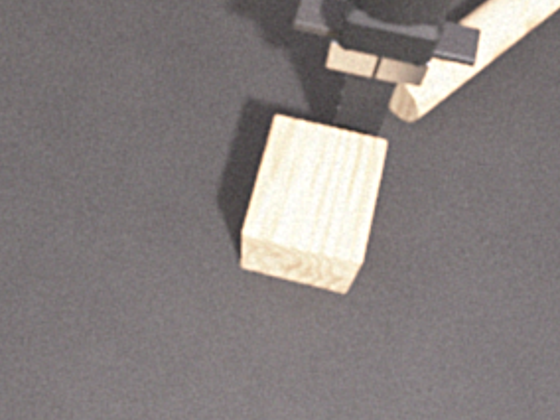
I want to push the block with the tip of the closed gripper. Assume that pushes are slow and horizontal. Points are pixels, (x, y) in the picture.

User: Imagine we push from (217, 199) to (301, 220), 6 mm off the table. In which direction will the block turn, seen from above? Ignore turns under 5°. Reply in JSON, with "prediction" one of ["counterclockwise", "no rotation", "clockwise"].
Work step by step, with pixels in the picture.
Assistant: In the picture, it goes mostly right.
The center of mass is at (311, 206). Projected to the push's height, it's at (307, 220).
The push's line passes through the center of mass.
Pushing right, through the center of mass, slides it with almost no turn.
Answer: {"prediction": "no rotation"}
